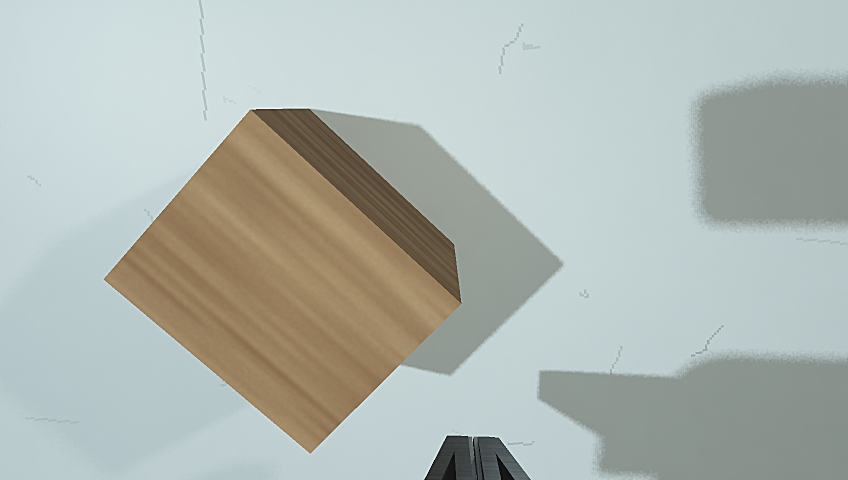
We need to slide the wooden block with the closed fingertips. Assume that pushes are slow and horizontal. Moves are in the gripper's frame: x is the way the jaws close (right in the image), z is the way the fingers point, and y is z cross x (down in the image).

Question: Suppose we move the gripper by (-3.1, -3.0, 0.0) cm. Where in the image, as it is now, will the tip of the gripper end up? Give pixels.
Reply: (308, 301)

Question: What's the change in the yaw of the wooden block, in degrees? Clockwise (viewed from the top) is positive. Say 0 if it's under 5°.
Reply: 0

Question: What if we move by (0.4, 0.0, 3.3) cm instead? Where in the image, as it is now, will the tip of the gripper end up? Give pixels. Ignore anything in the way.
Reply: (481, 380)

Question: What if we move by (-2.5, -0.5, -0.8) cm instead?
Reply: (334, 447)
